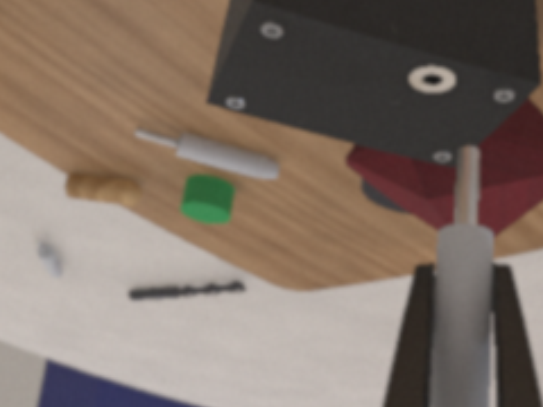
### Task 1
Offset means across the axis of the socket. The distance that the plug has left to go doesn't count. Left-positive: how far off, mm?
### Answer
-7.1 mm

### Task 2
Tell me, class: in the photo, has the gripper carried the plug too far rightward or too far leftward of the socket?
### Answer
It has carried it too far rightward.

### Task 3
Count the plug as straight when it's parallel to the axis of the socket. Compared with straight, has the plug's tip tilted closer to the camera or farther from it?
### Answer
Farther from the camera.

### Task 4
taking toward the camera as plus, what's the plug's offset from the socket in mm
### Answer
-3.3 mm

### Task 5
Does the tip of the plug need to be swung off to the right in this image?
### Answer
No.

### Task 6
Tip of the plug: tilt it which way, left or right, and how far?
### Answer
2° to the left

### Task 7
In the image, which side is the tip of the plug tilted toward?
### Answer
Right
